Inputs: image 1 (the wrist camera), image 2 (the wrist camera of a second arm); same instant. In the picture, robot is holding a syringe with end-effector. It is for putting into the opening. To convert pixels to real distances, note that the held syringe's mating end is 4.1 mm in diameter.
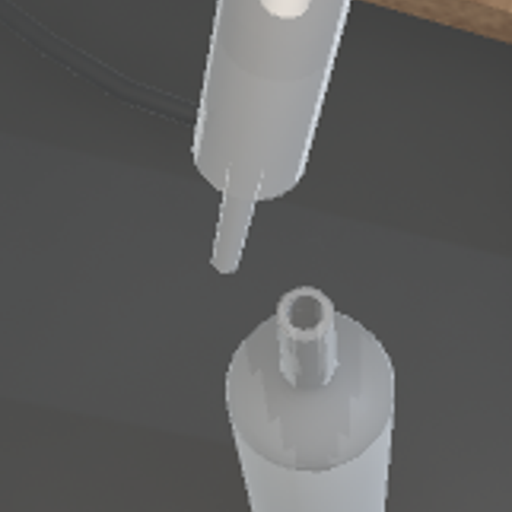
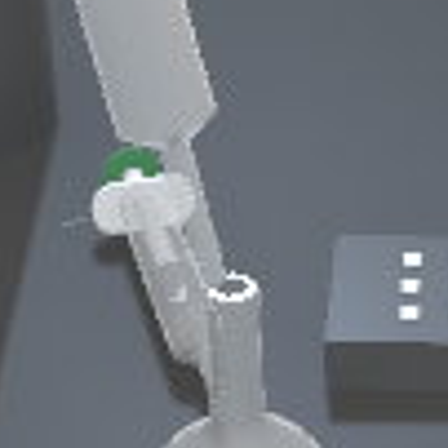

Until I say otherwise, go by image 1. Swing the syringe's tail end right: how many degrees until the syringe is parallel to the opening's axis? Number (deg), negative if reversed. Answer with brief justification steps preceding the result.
Tip at (224, 262)
30 mm back along its center line: (258, 115)
If it were straight, that would be at (205, 157)
The difference has a component of 57.9 px right
At about 9.31 px/mm, that's 57.9 / 9.31 = 6.2 mm
Its tail end leans asin(6.2 / 30) = 12° that way, so its tip points left
=> -12
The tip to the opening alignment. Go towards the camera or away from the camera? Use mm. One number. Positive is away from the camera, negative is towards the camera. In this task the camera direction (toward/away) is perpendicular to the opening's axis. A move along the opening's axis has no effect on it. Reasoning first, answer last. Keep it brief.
Image 1: tip at (224, 262), opening at (305, 312)
Image 2: tip at (215, 281), opening at (231, 286)
Let g be the gap along the axis, d the offset away from image 1's camera, and s the offset to the right in image 1
s ≈ -9.1 mm
In image 1 it looks 6.9 mm out along the axis: 0.34 g + 0.94 d + 0.06 s = 6.9
In image 2 it looks 0.8 mm out along the axis: 0.84 g - 0.17 d + 0.51 s = 0.8
Solving: g = 7.5 mm, d = 5.2 mm
=> -5.2
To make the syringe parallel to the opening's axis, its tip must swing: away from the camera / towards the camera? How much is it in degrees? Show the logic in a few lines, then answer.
Tip at (224, 262)
30 mm back along its center line: (258, 115)
If it were straight, that would be at (205, 157)
The difference has a component of 39.6 px away from the camera
At about 8.33 px/mm, that's 39.6 / 8.33 = 4.8 mm
Its tail end leans asin(4.8 / 30) = 9° that way, so its tip points towards the camera
=> 9° away
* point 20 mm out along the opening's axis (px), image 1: (300, 253)
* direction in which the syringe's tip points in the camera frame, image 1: [-0.18, 0.54, 0.82]
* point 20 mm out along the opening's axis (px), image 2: (224, 158)
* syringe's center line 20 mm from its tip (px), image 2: (172, 142)
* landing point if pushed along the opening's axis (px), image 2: (217, 329)
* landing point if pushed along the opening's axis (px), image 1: (229, 284)
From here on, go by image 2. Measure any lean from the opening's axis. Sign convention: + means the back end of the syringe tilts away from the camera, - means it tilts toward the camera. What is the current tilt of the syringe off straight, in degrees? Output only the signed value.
+9
